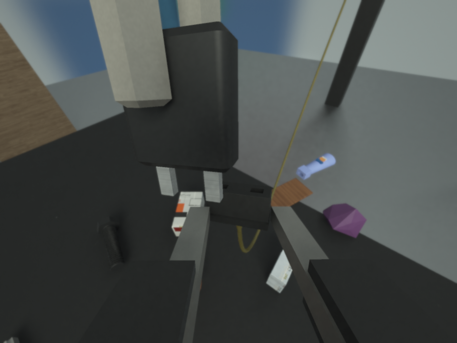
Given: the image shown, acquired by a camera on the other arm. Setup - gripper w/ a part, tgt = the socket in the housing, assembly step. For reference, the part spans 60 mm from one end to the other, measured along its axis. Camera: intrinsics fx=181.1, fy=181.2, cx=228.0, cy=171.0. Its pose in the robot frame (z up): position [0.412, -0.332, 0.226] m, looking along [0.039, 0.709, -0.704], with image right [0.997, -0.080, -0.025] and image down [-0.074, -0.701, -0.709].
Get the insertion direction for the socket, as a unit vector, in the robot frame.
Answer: [-0.03, -0.37, -0.93]

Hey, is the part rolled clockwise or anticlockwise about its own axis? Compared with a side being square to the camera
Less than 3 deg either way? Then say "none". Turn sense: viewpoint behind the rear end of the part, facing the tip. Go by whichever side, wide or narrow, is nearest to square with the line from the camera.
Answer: Clockwise

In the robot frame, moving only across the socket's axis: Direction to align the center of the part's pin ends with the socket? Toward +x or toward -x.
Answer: +x

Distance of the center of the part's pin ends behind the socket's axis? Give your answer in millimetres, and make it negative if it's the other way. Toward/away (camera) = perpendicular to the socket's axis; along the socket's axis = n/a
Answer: -25

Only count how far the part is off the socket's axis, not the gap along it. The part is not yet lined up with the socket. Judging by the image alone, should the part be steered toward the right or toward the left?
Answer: Toward the right

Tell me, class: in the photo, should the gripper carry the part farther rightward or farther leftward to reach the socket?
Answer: It should carry it farther rightward.

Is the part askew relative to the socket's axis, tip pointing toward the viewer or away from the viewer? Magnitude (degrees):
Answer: 0 deg

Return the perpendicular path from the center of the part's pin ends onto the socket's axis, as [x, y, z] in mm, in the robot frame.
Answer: [24.3, 23.7, -10.0]

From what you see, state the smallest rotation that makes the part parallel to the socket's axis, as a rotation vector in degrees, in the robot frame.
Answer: [0, 0, 0]

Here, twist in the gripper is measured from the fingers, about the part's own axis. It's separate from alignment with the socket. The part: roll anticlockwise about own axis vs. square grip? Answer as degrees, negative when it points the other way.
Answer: 14
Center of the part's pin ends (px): (191, 196)
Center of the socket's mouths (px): (239, 188)
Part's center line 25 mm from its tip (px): (184, 141)
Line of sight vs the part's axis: 60 deg
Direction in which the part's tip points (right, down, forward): [0.03, 0.92, 0.40]
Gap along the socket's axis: 11 mm
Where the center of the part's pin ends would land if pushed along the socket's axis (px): (194, 217)
